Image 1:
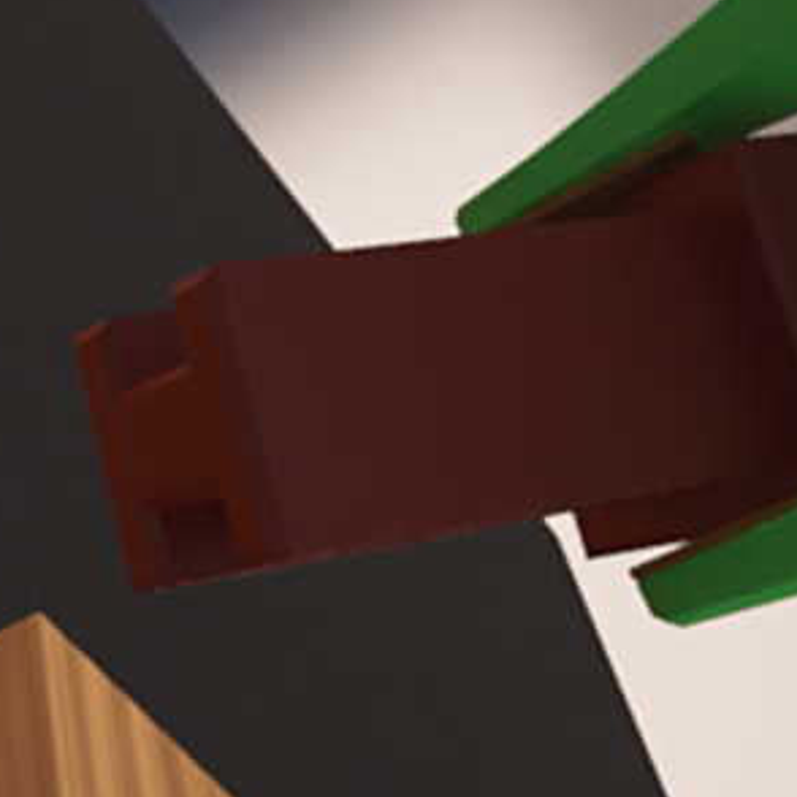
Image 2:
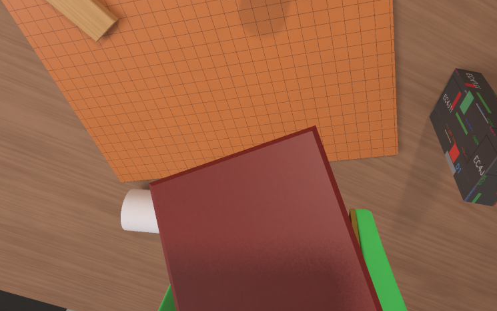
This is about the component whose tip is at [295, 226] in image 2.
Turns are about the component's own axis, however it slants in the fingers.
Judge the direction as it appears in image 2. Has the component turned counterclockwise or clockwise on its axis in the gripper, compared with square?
counterclockwise
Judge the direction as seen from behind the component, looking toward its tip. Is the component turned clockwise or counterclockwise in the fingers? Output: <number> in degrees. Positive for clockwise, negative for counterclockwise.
-18
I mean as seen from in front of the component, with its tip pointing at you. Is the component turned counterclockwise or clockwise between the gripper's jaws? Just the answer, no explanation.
clockwise
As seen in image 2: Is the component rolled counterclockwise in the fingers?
yes
